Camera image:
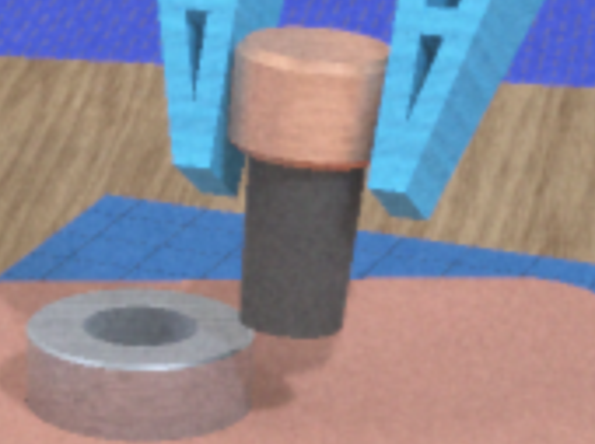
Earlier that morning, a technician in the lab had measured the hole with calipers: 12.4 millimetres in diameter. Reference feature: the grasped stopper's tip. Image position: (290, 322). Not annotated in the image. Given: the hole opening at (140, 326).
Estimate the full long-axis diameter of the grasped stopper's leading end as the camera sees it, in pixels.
104 px
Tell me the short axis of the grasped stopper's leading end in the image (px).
30 px
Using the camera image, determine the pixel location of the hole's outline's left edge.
(82, 324)
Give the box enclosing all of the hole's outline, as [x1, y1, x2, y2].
[82, 306, 198, 346]
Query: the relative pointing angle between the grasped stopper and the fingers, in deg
28°
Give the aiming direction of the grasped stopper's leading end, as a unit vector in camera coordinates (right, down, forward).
[-0.07, 0.92, 0.39]
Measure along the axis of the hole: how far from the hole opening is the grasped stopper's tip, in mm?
3 mm
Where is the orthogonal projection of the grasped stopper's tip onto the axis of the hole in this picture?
(141, 298)
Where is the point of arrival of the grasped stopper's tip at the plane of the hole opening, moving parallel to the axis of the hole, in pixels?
(289, 350)
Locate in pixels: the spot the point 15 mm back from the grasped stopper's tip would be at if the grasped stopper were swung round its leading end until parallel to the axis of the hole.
(295, 186)
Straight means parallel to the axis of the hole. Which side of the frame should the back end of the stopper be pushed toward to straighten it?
Left
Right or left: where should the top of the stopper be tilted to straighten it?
left
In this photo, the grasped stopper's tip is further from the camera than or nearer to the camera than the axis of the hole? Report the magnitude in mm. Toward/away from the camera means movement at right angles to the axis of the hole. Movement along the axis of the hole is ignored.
nearer, 6 mm
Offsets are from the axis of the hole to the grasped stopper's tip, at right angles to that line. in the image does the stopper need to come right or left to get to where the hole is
left
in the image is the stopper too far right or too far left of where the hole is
too far right
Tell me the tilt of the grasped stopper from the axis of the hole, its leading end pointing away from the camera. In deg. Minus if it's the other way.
-3
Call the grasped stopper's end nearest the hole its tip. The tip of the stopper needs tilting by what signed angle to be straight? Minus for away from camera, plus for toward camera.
-3°
